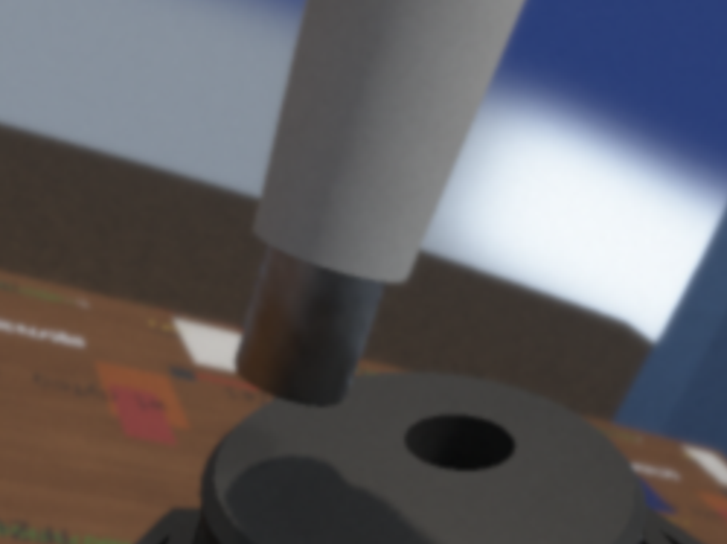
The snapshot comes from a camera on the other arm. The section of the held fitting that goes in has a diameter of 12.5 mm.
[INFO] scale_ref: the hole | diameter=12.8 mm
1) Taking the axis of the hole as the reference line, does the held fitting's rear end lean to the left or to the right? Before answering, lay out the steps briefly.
Tip at (289,381)
30 mm back along its center line: (377,107)
If it were straight, that would be at (286,98)
The difference has a component of 88.6 px to the right
At about 10.35 px/mm, that's 88.6 / 10.35 = 8.6 mm
Its rear end leans asin(8.6 / 30) = 17° that way, so its tip points to the left
=> Right
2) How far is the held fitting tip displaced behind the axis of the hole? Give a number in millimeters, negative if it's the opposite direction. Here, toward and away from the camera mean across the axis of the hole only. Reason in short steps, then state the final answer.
Tip at (289,381), hole at (459,441)
Gap along the axis ≈ 9.2 mm
Pushed straight in, it lands at (290,455)
Its miss has a component of 20.4 px toward the viewer
Scale that way ≈ 4.57 px/mm
Offset = 20.4 / 4.57 = 4.5 mm
=> -4.5
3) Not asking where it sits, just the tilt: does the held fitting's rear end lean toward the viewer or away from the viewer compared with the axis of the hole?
Away
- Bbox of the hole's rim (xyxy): [404, 414, 515, 470]
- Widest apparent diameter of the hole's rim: 112 px
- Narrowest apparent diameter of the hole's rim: 56 px
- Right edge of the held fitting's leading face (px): (343,398)
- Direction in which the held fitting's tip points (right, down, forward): [-0.30, 0.89, 0.34]
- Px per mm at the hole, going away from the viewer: 4.5
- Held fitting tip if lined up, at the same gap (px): (465,368)
